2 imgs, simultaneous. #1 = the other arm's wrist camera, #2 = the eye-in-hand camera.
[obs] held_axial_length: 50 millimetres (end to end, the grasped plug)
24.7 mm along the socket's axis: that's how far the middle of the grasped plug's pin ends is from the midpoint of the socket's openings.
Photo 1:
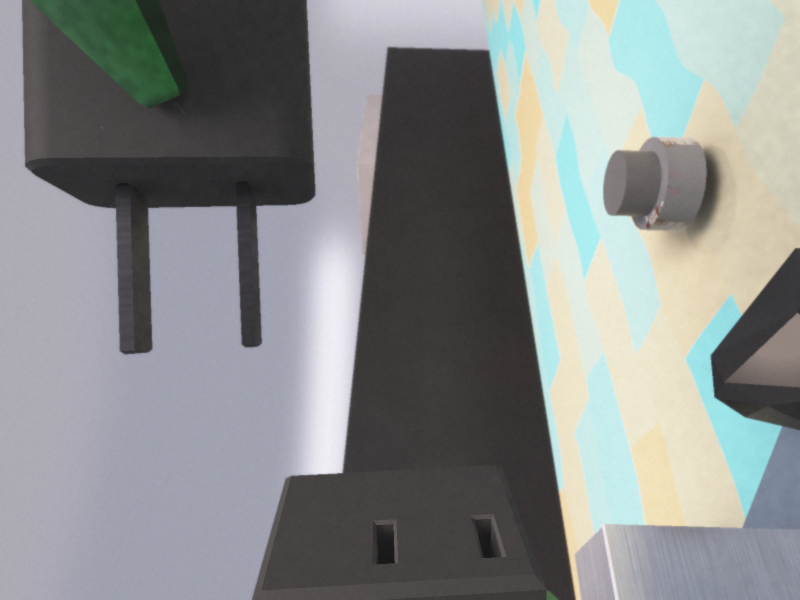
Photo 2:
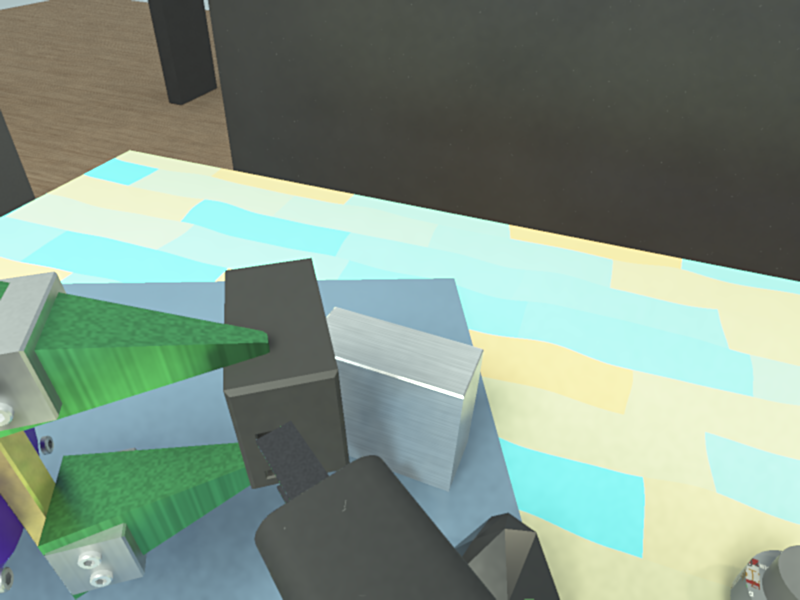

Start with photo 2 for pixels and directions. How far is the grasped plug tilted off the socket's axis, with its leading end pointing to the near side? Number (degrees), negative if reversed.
-2
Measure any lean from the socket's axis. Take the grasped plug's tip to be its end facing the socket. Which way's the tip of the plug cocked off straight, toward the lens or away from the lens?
Away
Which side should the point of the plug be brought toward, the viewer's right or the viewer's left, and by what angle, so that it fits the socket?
The viewer's right, 19°
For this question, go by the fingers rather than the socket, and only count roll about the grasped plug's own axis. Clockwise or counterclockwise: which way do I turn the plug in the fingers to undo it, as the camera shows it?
clockwise
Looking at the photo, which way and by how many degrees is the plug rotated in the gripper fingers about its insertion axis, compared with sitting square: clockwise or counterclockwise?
counterclockwise, 7°
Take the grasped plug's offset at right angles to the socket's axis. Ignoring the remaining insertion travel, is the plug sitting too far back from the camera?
No.
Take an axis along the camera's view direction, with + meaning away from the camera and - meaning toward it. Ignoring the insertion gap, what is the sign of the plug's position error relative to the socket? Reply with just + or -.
-
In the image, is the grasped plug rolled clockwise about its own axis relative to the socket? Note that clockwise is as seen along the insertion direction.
no
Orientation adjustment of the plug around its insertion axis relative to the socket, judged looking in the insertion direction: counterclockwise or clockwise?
clockwise
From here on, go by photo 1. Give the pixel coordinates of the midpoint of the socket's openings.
(436, 537)
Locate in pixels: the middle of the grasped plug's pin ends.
(195, 350)
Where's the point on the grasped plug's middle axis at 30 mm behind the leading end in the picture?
(186, 95)
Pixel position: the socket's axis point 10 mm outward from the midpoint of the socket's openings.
(435, 466)
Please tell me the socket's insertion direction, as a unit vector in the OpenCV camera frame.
[0.03, 0.96, 0.29]
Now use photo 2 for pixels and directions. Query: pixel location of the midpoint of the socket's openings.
(277, 454)
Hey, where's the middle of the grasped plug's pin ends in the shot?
(283, 455)
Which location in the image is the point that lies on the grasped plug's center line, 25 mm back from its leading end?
(357, 572)
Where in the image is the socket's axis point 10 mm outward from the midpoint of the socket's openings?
(281, 489)
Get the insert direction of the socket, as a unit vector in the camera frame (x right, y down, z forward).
[-0.25, -0.55, 0.79]
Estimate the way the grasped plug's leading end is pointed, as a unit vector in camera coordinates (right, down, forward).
[-0.56, -0.46, 0.69]
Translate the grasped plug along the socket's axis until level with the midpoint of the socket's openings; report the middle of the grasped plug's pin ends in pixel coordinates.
(274, 362)
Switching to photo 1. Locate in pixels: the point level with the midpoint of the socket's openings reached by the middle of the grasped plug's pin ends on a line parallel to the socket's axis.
(222, 531)
